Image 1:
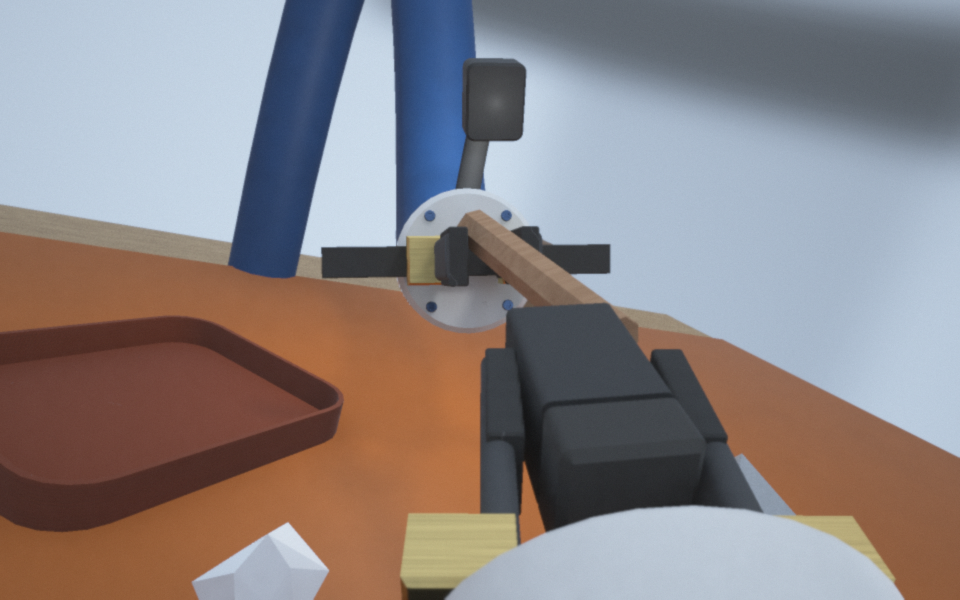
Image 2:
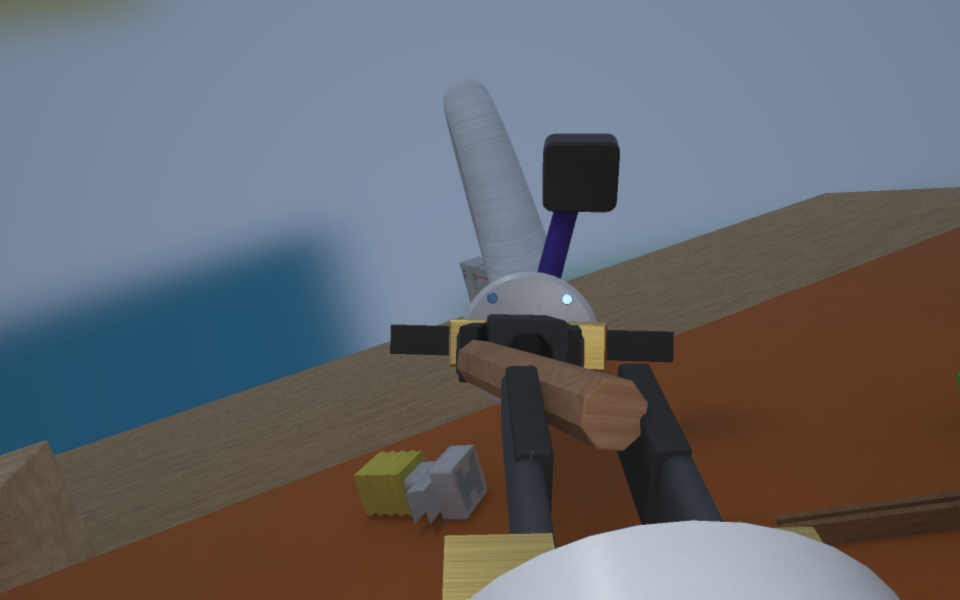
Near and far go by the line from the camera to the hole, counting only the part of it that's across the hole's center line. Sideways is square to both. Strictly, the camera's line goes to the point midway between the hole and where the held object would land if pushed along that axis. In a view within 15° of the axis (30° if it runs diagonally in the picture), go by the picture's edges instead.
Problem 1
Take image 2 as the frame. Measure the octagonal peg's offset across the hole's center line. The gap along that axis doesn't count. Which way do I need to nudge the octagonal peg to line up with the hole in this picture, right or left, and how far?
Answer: Right, 17.1 mm
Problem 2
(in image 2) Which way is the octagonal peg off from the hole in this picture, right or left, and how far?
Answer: Left, 17.1 mm
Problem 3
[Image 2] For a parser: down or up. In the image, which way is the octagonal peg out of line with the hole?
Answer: down
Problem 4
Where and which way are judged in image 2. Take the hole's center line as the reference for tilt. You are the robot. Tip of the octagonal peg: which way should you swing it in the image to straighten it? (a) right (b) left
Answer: a
